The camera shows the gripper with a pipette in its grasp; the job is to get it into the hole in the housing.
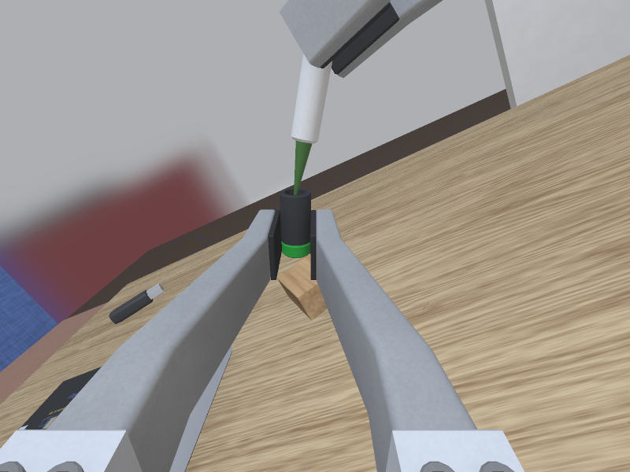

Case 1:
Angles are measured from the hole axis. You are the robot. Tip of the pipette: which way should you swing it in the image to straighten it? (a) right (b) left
a
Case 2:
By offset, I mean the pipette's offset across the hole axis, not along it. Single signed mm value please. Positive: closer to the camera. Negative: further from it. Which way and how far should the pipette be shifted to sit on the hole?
-7.5
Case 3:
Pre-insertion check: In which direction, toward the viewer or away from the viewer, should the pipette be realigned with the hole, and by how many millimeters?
Away from the viewer, 7.5 mm
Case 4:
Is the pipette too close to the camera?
Yes.
